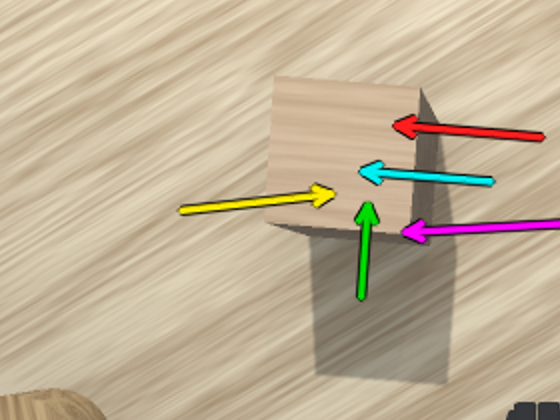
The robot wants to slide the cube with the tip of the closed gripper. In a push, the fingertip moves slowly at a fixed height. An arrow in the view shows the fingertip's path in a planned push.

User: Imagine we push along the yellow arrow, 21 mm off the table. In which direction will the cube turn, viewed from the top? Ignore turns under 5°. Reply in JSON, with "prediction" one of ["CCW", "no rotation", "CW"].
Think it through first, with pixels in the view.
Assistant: The push goes from (182, 210) to (330, 194).
In the view, it goes mostly right.
The center of mass is at (359, 168).
The push's line passes below the center of mass.
Pushing right, below the center of mass, turns it counterclockwise.
Answer: {"prediction": "CCW"}
